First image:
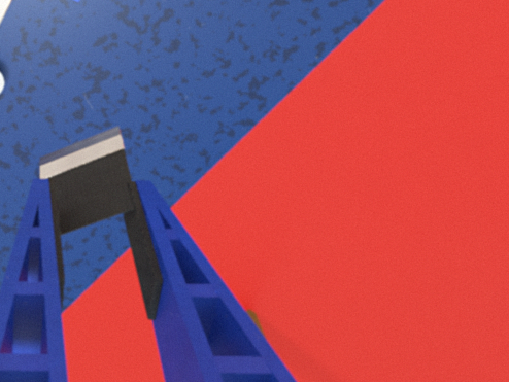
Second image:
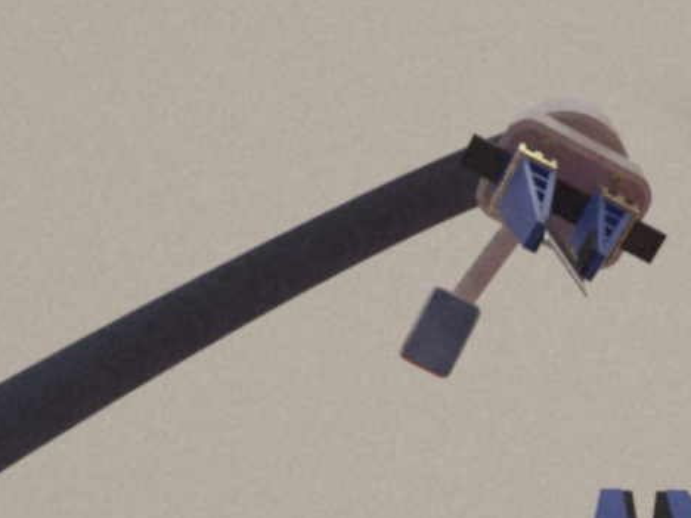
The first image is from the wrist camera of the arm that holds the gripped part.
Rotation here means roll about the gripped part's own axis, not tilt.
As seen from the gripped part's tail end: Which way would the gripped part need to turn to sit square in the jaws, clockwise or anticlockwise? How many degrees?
clockwise, 28.6°
